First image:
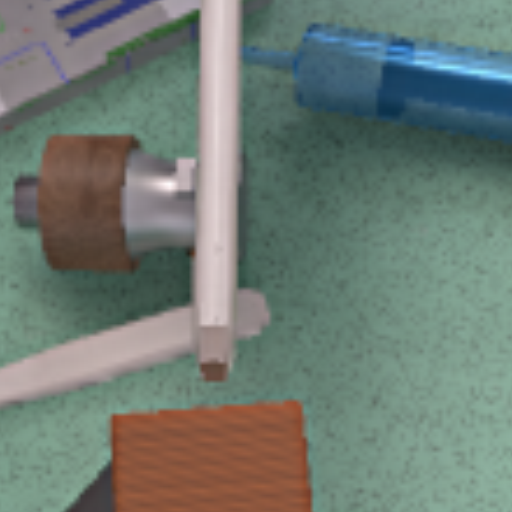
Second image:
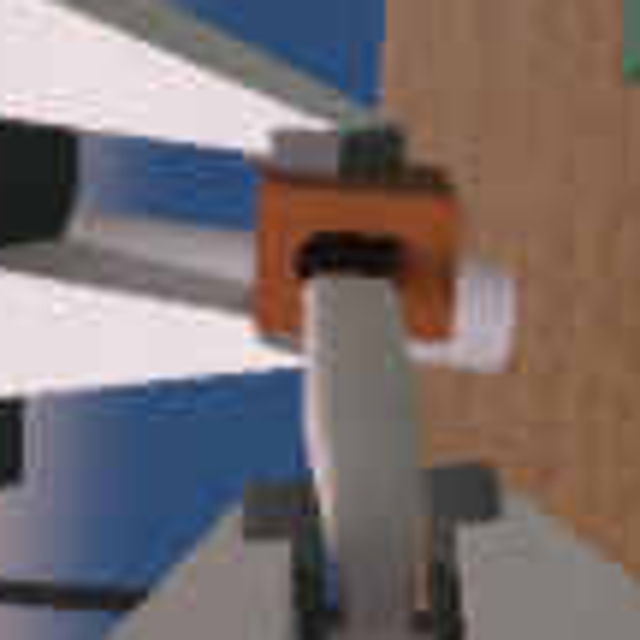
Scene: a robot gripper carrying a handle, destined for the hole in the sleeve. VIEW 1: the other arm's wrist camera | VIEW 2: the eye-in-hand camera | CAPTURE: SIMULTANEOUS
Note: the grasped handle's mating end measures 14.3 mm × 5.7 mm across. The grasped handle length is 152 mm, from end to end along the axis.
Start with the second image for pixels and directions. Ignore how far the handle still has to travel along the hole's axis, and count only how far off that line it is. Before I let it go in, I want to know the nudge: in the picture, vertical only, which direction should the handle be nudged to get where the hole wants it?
Up

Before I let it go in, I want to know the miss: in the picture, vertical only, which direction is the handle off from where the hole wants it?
Down

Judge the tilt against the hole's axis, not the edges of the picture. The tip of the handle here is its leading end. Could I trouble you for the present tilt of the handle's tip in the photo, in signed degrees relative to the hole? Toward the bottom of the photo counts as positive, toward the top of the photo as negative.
-5°

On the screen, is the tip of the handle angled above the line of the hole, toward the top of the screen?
Yes

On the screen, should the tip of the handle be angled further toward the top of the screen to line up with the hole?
No

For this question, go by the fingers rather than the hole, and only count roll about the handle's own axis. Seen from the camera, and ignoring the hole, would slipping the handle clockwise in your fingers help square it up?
No
